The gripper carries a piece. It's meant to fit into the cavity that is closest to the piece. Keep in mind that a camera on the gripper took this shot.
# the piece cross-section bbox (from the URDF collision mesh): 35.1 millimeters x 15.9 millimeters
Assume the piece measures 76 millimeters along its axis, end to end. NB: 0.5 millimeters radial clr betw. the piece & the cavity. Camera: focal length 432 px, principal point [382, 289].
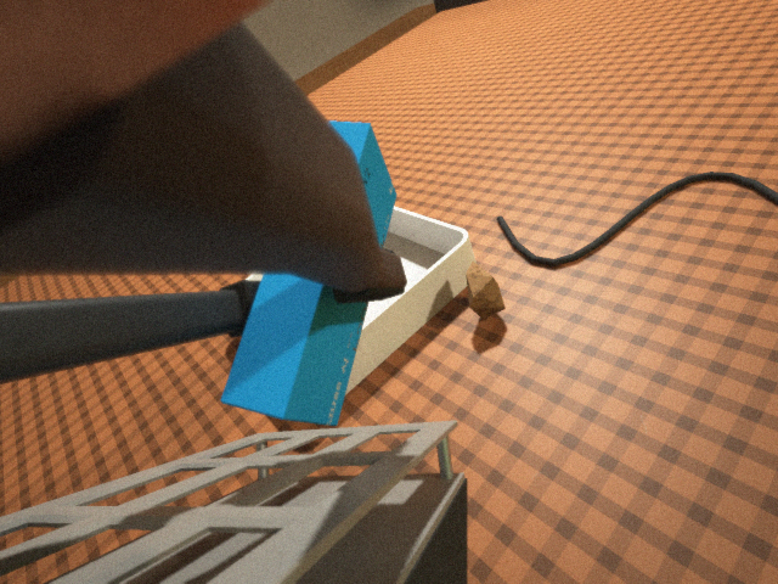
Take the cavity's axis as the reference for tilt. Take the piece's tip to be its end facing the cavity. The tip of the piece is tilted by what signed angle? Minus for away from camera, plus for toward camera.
+3°
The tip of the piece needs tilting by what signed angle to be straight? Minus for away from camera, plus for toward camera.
-3°
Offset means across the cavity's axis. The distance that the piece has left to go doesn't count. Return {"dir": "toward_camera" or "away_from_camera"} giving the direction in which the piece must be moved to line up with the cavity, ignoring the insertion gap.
{"dir": "toward_camera"}
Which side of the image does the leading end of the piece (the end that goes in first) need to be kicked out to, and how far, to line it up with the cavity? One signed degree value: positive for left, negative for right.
-21°
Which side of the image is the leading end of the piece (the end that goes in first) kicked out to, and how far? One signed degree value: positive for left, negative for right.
21°
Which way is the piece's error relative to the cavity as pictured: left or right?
Left
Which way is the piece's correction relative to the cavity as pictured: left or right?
Right
